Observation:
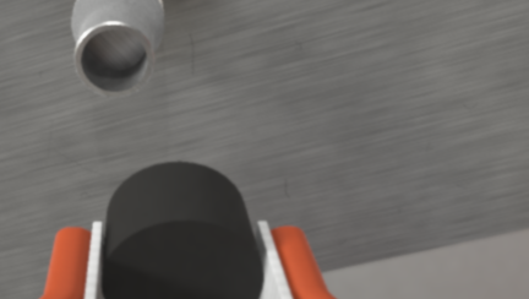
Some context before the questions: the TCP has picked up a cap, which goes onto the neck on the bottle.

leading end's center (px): [175, 219]
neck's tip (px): [114, 61]
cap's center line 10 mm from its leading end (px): [178, 249]
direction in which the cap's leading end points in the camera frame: [0.00, -0.48, 0.88]
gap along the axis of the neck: 63.6 mm
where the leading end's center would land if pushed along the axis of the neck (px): [163, 97]
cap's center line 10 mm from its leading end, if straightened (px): [178, 249]
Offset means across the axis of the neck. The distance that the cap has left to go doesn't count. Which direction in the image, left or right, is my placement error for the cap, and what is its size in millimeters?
Right, 16.1 mm
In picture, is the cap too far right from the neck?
Yes
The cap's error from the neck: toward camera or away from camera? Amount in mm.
Away from camera, 13.1 mm.
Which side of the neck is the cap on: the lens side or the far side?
the far side
